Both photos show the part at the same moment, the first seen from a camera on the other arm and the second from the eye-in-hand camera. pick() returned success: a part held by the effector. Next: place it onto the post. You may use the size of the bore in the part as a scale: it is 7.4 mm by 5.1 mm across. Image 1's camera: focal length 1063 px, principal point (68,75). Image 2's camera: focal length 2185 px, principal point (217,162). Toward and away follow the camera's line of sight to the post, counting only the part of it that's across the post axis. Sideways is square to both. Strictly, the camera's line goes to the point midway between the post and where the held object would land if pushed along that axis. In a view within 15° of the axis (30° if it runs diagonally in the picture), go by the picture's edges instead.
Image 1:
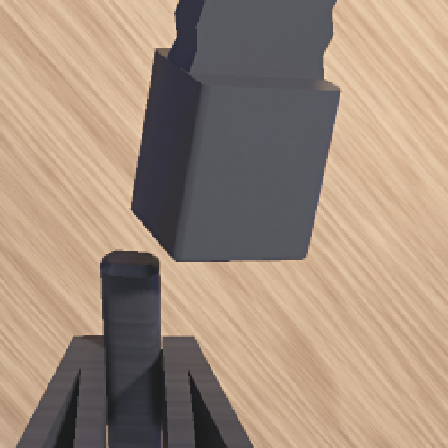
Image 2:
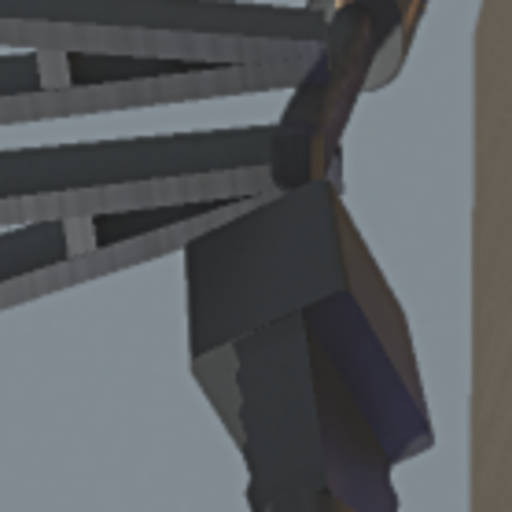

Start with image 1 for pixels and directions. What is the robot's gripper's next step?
Swing the part's back end 9° left and 11° toward the camera, pivoting on its leading end. Twist it 26° clockwise, as seen from its back end. Move the part 10 mm left. Then slide it straight on.
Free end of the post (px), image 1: (130,257)
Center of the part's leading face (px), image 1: (215,234)
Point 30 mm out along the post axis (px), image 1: (123,24)
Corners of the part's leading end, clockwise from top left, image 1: (127,208), (252,208), (310,260), (173,263)
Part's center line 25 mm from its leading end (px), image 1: (253,24)
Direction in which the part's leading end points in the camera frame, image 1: [-0.13, 0.96, 0.27]
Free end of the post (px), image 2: (296,161)
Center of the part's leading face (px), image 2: (296,282)
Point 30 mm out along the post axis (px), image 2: (240,281)
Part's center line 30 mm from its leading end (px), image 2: (323,475)
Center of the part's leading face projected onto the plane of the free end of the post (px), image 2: (301,268)
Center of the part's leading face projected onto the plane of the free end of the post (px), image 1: (215,260)
